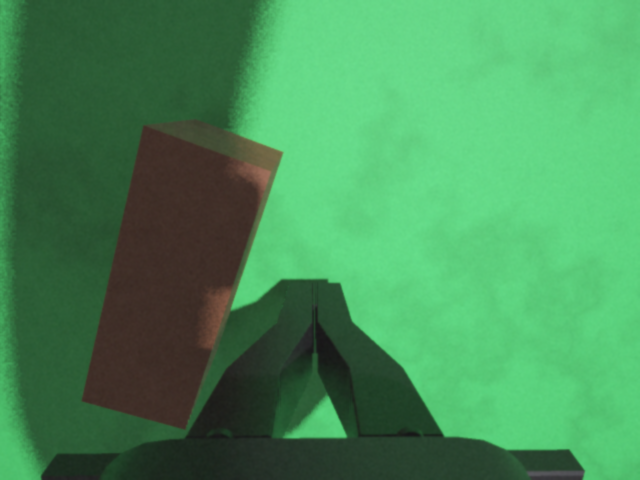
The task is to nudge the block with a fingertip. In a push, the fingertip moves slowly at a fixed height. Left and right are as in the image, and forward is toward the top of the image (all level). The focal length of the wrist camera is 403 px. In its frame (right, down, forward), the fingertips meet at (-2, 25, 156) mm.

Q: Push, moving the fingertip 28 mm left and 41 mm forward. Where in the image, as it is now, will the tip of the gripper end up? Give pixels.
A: (236, 201)

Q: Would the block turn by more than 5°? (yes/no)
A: yes
